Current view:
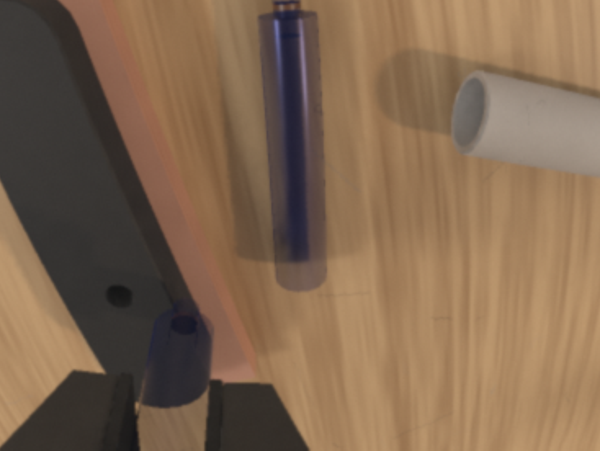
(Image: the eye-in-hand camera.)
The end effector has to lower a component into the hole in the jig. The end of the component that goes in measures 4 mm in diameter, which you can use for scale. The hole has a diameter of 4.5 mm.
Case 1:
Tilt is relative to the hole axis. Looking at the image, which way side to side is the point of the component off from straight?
Left
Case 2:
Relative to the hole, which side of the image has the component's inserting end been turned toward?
Left
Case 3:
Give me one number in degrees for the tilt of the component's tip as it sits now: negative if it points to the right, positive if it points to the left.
+2°
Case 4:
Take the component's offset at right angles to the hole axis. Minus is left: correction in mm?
-10 mm
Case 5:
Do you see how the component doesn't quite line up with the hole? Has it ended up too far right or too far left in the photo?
It's ended up too far right.
